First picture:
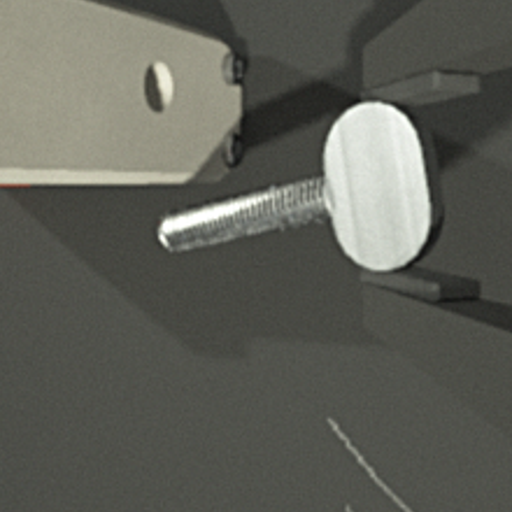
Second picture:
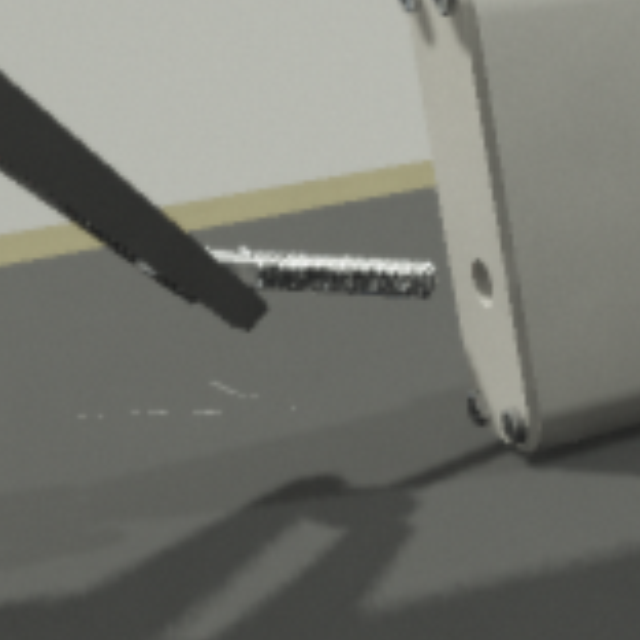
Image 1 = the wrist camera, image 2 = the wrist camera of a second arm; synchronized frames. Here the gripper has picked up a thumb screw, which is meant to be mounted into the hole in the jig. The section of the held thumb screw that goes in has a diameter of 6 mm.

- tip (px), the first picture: (173, 230)
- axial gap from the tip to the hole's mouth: 1.0 mm
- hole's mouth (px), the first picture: (158, 87)
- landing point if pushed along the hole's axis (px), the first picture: (167, 230)
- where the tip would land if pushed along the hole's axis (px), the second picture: (433, 279)
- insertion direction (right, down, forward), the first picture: [-0.95, 0.00, 0.32]
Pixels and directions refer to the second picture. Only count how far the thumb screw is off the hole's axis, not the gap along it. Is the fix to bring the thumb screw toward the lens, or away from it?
Toward the lens, 20.7 mm.
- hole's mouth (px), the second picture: (482, 282)
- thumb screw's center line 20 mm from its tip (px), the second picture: (310, 272)
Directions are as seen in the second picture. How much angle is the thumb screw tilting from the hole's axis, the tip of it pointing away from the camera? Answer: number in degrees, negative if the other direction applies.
+14
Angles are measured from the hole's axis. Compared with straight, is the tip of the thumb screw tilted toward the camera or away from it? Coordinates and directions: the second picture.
The tip is tilted 14° away from the camera.
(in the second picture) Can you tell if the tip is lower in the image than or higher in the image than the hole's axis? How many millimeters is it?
2.0 mm higher
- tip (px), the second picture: (427, 280)
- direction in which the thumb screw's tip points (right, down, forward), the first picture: [-0.81, 0.17, 0.56]
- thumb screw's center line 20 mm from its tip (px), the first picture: (274, 209)
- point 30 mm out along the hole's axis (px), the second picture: (284, 323)
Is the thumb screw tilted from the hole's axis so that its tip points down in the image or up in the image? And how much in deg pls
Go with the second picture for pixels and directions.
14 deg down
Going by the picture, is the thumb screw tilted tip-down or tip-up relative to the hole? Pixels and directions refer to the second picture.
tip-down
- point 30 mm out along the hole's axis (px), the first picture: (355, 76)
